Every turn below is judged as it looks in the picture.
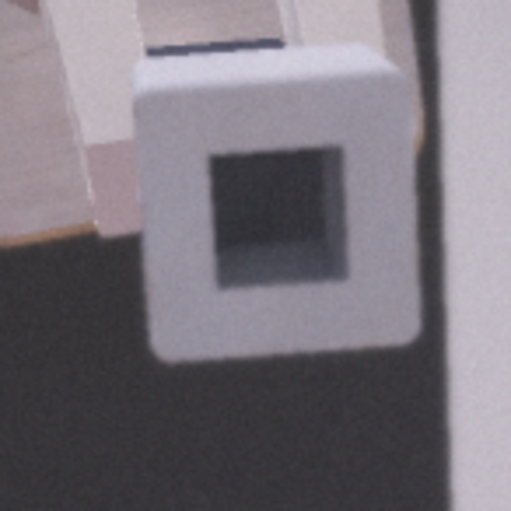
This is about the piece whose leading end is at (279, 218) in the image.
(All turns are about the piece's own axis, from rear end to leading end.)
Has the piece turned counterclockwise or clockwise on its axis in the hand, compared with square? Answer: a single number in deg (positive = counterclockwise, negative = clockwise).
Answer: -4.6
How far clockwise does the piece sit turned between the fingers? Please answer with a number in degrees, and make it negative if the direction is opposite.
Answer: 4.6
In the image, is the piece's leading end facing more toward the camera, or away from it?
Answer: Toward
